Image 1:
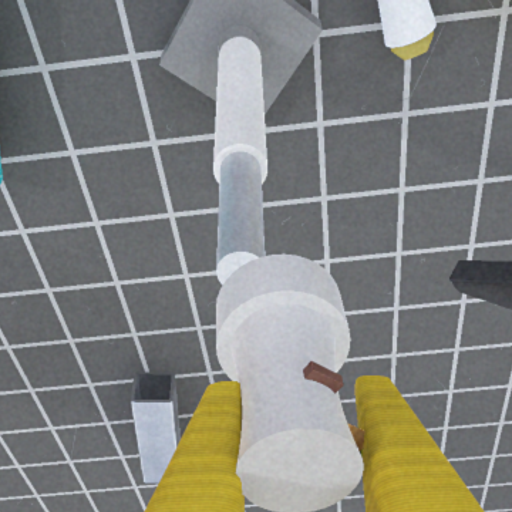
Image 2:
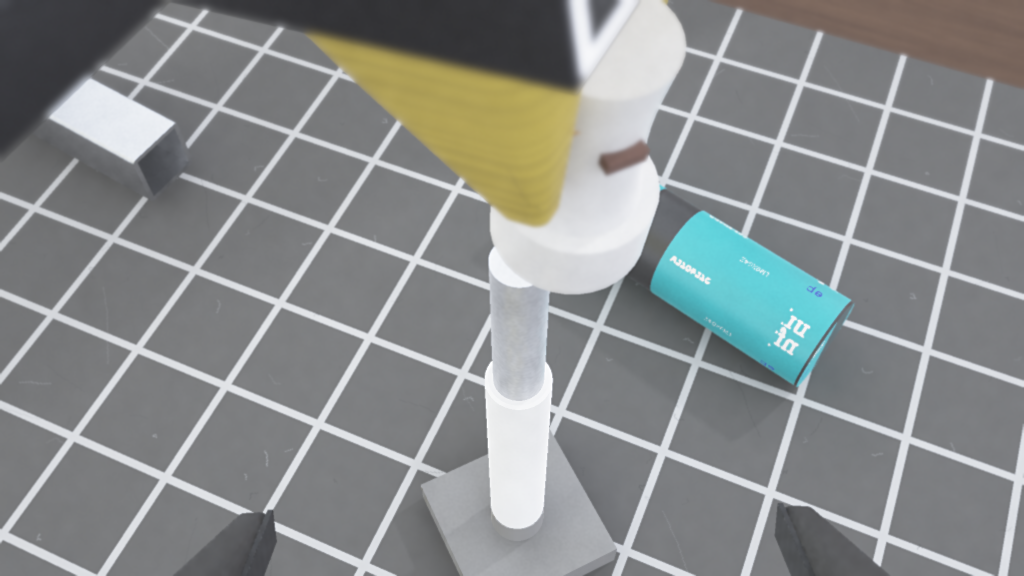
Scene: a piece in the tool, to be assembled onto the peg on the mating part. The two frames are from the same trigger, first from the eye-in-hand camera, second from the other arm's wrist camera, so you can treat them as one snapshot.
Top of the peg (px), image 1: [241, 272]
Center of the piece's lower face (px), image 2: [567, 227]
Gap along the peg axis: 24 mm
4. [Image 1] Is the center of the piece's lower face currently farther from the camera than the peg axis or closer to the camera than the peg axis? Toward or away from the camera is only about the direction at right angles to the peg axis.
Closer
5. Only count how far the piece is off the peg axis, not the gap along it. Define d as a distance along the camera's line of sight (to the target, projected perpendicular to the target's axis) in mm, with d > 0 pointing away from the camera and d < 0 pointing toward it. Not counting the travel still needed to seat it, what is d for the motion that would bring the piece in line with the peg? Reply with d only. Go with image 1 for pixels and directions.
11
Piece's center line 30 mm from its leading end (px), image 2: [598, 77]
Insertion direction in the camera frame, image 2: [0.00, 0.54, 0.84]
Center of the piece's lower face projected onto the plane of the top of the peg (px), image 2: [560, 319]
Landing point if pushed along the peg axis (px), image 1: [273, 226]
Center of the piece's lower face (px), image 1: [278, 307]
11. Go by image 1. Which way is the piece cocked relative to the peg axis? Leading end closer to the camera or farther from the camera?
Farther
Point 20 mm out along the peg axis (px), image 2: [520, 181]
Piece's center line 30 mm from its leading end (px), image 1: [295, 439]
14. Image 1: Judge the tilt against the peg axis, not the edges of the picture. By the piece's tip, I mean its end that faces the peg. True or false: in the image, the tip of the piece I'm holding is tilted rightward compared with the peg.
False
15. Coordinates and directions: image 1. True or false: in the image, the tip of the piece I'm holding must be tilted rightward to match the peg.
True
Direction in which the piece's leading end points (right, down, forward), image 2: [-0.06, 0.48, 0.87]
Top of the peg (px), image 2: [519, 261]
